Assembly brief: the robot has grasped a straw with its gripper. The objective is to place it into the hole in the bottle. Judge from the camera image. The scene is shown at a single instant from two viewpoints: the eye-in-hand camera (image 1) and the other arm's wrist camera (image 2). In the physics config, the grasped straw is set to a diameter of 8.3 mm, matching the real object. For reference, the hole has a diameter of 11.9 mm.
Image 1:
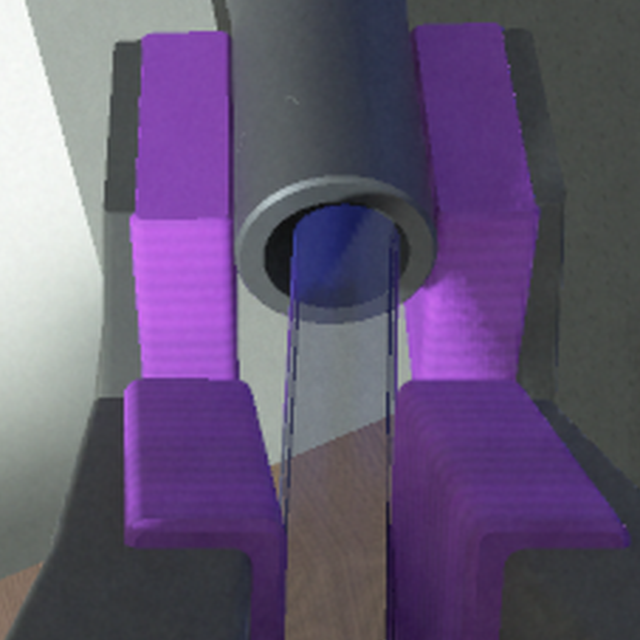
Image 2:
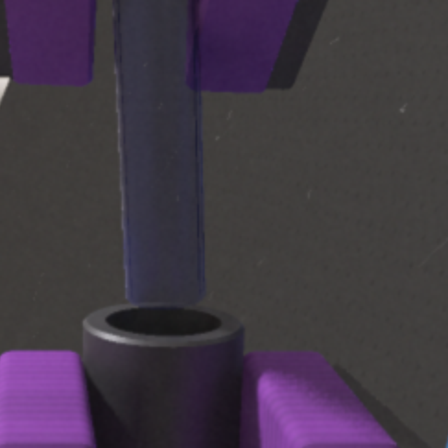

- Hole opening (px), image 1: [336, 256]
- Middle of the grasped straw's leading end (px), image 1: [346, 239]
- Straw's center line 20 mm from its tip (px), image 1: [338, 451]
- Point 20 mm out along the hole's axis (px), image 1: [349, 442]
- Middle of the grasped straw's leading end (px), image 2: [165, 295]
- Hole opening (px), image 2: [163, 320]
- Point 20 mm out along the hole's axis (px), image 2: [169, 124]
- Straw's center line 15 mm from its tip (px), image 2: [160, 155]
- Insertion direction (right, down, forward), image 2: [0.00, 0.97, 0.23]
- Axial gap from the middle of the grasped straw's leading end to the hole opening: 2 mm
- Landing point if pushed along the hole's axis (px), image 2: [165, 312]
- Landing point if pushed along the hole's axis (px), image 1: [344, 223]
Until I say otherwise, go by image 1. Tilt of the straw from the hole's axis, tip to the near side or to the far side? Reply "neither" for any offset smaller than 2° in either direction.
Near side
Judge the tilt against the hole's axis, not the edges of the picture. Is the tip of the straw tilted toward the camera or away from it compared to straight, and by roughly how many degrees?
Toward the camera, 7°
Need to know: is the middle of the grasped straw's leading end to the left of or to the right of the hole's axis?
Right
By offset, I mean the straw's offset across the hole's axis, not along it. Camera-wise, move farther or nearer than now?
Farther
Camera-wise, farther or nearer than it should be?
Nearer
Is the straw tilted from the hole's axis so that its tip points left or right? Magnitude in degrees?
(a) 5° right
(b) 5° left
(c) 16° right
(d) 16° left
a
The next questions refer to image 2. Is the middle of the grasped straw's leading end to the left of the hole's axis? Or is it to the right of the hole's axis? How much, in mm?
0 mm
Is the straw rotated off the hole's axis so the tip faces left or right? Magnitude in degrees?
3° right
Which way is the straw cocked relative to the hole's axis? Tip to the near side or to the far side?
Far side
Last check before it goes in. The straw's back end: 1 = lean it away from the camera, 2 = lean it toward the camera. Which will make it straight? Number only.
1
